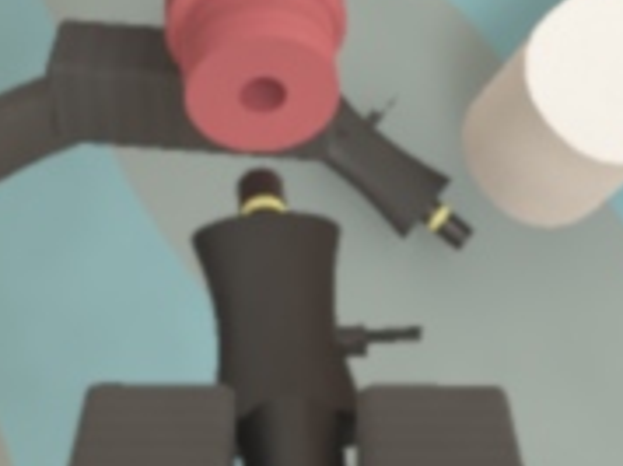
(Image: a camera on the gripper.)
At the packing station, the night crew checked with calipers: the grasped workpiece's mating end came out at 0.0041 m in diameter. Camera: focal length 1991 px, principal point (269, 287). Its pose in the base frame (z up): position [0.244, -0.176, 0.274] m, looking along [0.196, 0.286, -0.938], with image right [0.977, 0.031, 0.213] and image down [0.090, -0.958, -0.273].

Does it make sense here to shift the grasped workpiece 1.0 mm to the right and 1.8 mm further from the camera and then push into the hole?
No. Swing the grasped workpiece's rear end 11° further from the camera, pivoting on its leading end. Then make that move, and slide it straight in.
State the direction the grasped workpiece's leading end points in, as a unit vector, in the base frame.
[0.03, 0.80, -0.60]
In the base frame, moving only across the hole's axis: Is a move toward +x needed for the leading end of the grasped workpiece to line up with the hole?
yes
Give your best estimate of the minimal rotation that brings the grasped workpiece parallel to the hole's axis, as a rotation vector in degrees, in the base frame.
[11, 1, 2]
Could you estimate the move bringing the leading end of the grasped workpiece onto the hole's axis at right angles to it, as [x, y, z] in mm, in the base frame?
[1.4, -0.6, -1.3]
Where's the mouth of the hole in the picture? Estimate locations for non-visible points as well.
(262, 95)
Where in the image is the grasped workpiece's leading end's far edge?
(261, 205)
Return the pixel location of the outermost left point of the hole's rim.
(238, 97)
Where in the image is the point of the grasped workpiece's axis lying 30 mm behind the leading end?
(287, 411)
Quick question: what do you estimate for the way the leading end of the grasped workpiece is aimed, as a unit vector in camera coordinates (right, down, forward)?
[-0.07, -0.60, 0.80]
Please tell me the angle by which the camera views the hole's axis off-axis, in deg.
43°
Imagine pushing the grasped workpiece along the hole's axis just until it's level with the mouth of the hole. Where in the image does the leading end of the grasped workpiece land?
(250, 81)
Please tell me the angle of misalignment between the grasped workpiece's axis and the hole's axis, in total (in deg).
11°
